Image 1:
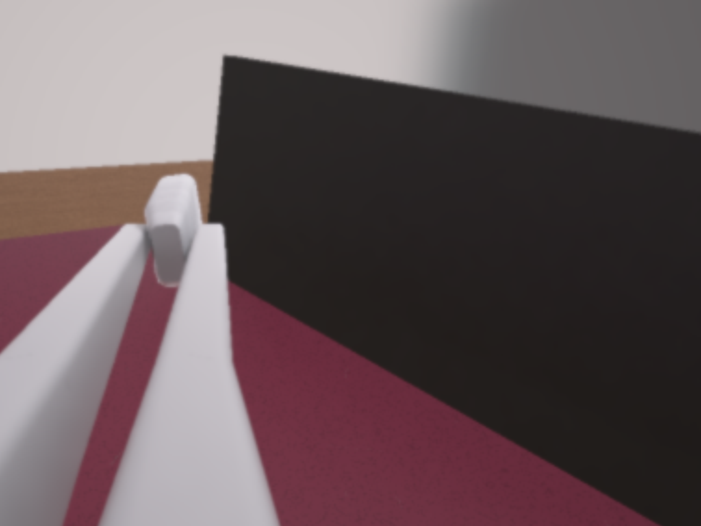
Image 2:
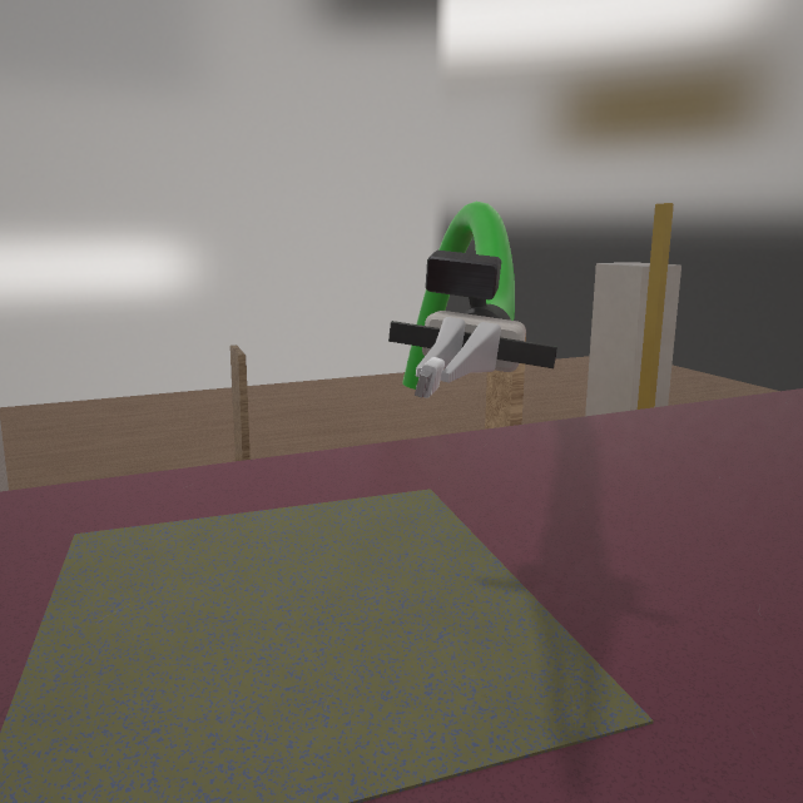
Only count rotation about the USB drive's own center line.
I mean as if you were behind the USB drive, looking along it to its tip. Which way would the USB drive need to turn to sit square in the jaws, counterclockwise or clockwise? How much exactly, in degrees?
8 degrees clockwise
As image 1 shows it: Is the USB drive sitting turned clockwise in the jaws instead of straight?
no
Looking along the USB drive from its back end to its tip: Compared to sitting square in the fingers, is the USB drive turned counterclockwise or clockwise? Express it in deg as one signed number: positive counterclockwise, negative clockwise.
+8
